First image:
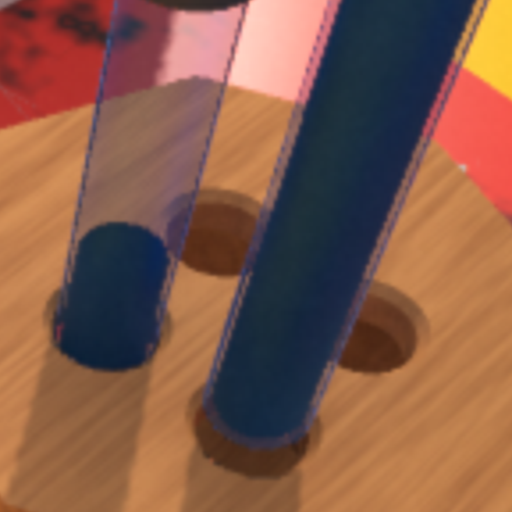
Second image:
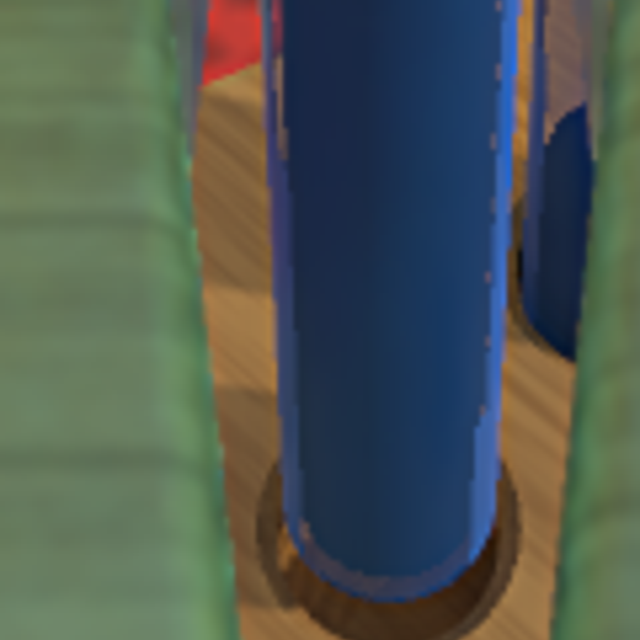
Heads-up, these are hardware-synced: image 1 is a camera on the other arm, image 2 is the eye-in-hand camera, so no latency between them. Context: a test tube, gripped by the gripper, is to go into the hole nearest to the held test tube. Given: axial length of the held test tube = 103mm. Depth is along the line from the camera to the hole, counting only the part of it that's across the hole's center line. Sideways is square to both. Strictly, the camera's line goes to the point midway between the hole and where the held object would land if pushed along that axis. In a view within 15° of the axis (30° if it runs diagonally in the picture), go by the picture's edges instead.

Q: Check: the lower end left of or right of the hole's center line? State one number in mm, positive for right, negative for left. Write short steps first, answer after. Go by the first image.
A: Lower end at x=255, y=410, hole at x=253, y=424
Gap along the axis ≈ 2.3 mm
Pushed straight in, it lands at x=251, y=424
Its miss has a component of 2.6 px left
Scale that way ≈ 8.8 px/mm
Offset = 2.6 / 8.8 = 0.3 mm
=> -0.3

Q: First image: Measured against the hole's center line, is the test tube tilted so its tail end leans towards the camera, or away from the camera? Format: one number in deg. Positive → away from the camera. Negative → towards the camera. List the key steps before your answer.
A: If it were straight, the test tube would be seen about 43° from end-on
It's seen about 43° from end-on
Its tail end leans 43 - 43 = 0°
=> 0
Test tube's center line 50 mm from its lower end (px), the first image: x=395, y=32
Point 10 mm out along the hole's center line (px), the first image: x=275, y=365
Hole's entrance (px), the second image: x=388, y=524
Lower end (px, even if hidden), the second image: x=389, y=500
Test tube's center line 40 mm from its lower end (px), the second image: x=389, y=128
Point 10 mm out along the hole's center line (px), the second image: x=388, y=442
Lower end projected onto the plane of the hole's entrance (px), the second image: x=389, y=519
